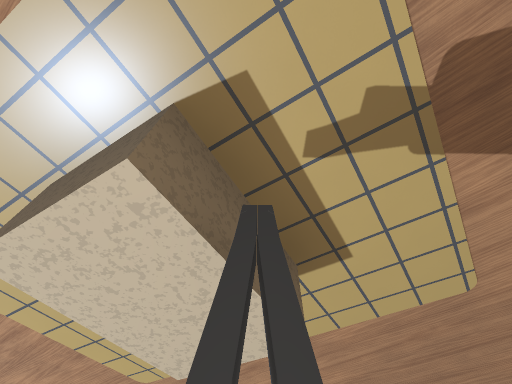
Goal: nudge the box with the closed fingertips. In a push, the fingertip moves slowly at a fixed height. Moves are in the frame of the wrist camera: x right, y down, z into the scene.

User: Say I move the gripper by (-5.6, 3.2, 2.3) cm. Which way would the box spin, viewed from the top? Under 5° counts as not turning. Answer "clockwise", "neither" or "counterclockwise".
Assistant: counterclockwise
